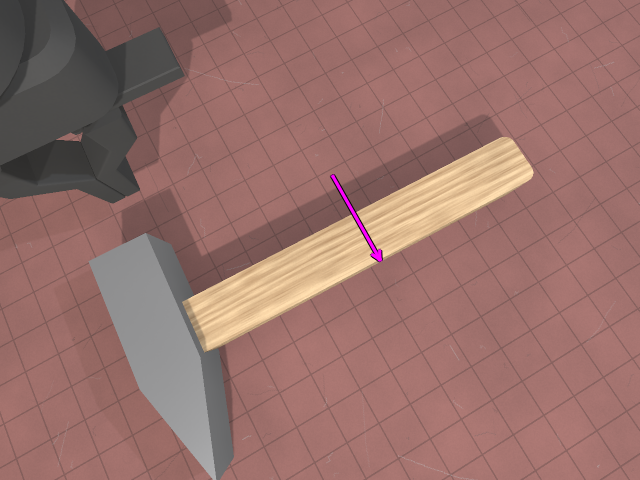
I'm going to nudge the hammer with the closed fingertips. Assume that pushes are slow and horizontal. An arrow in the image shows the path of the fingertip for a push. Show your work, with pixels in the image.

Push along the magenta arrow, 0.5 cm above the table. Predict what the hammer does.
Center of mass: [187, 323]
Path: [332, 176] to [380, 259]
Looking along the push, its line passes 10.8 cm left of the center of mass.
Pushing on the left turns it clockwise.
Answer: It slides, and turns clockwise by about 20° (seen from above).
